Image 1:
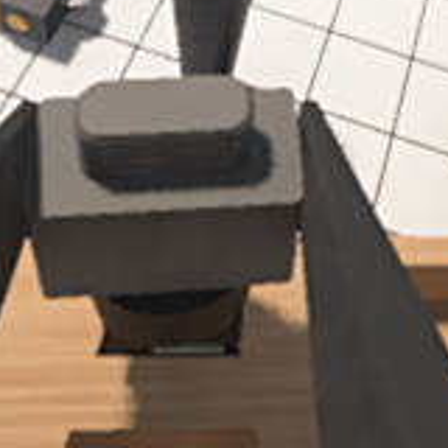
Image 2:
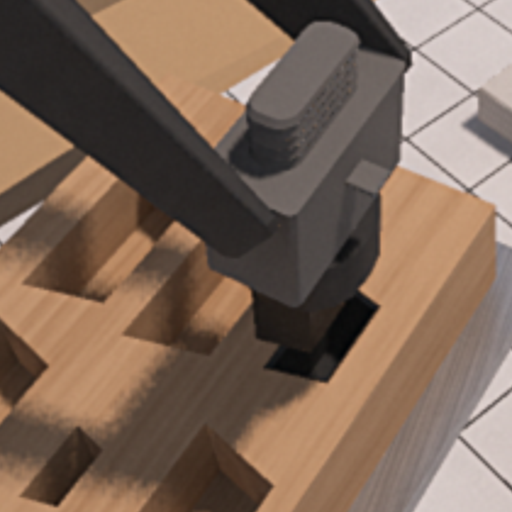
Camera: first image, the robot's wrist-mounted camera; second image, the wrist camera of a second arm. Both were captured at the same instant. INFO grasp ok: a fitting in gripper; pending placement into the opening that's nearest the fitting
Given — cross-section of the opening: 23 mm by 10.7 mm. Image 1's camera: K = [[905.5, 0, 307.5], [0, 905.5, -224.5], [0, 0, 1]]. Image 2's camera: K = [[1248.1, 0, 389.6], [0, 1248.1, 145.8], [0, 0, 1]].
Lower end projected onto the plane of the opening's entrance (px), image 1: (175, 330)
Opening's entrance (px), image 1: (171, 317)
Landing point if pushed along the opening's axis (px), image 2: (315, 329)
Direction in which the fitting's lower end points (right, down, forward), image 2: [-0.03, 0.67, 0.74]
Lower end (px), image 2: (311, 308)
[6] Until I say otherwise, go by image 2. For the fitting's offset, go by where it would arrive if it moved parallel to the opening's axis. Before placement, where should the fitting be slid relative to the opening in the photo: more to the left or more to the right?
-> It should be slid more to the right.
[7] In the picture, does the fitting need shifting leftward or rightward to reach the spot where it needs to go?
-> It needs shifting rightward.
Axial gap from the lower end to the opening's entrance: 7.3 mm
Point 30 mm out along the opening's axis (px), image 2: (310, 234)
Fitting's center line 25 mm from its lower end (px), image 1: (171, 244)
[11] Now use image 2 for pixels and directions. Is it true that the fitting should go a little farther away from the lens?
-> No
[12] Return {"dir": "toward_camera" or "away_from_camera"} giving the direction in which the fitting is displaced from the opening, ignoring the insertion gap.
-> {"dir": "away_from_camera"}
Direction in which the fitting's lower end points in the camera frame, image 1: [-0.06, 0.80, 0.60]
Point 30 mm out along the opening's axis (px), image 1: (173, 248)
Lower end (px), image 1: (175, 315)
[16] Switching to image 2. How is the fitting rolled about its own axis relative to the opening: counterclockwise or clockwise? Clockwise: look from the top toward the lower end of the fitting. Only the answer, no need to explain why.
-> Counterclockwise
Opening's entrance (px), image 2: (326, 331)
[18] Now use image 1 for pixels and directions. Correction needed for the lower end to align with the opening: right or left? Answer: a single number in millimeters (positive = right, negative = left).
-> -0.7
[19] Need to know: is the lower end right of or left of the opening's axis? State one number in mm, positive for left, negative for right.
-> -0.7
